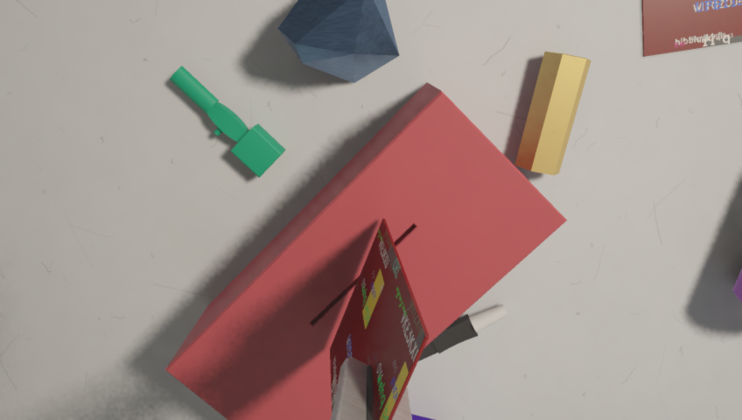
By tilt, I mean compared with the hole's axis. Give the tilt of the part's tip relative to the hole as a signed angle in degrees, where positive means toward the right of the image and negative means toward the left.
-5°

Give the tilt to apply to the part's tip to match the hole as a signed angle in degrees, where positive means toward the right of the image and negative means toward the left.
+5°

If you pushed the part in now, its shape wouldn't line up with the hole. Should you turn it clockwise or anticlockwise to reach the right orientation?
Turn it clockwise.

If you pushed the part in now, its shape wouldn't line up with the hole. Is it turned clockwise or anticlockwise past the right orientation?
It's turned anticlockwise past it.

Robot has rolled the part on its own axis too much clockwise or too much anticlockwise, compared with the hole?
anticlockwise

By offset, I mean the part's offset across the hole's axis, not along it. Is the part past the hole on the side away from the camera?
Yes

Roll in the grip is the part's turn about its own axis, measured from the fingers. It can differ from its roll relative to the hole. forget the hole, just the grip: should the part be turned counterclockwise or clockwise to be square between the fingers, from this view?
clockwise

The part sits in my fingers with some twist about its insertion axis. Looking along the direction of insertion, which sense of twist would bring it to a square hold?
Clockwise

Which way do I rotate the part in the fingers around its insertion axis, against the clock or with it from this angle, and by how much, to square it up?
With the clock, 9°

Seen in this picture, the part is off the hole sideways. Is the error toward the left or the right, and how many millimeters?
Toward the left, 1.6 mm
